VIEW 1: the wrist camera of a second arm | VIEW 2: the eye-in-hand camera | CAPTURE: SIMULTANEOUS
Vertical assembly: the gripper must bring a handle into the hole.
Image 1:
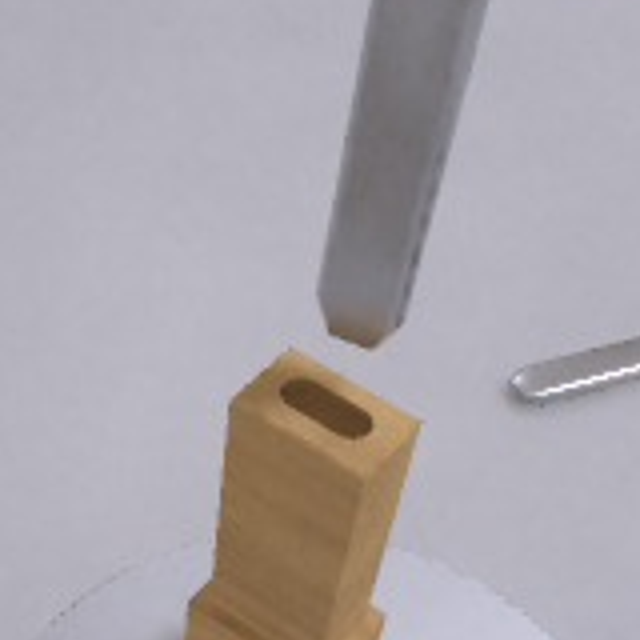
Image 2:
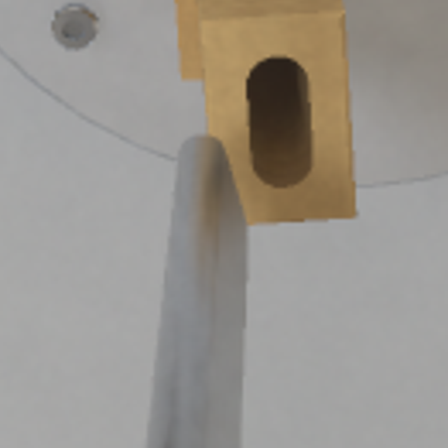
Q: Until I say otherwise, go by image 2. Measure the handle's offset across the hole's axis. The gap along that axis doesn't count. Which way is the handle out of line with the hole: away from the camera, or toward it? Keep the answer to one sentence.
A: It is out of line away from the camera.

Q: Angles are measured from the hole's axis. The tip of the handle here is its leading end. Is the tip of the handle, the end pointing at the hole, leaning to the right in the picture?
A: Yes

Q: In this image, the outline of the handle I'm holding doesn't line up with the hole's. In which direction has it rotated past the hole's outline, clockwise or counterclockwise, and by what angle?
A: Counterclockwise, 11.8°.

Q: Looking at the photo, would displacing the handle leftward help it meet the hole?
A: No
